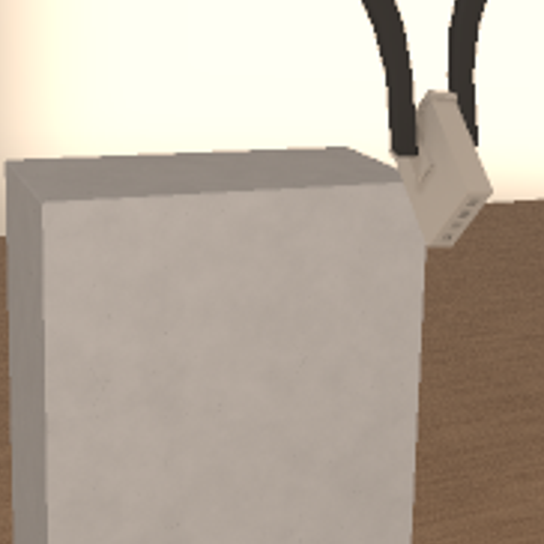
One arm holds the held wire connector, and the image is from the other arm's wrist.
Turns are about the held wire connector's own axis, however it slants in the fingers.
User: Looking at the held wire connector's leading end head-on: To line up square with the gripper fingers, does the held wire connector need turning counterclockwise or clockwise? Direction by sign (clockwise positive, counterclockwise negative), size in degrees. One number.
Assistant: -8
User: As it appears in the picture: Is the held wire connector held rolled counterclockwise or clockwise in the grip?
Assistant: Clockwise
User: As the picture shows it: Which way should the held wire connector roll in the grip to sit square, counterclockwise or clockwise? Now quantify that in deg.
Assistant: 8° counterclockwise
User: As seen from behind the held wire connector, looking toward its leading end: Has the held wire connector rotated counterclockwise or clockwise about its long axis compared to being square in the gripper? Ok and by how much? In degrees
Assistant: 8° counterclockwise
